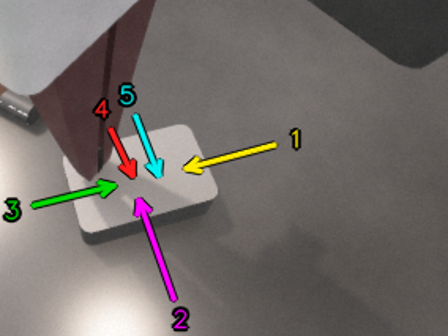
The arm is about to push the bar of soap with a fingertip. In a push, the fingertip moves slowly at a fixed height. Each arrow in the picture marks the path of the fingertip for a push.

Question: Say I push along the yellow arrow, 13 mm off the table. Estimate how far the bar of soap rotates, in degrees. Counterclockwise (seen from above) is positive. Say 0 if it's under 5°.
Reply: 0

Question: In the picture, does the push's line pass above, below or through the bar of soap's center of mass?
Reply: Through it

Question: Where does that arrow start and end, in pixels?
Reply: From (274, 145) to (186, 168)
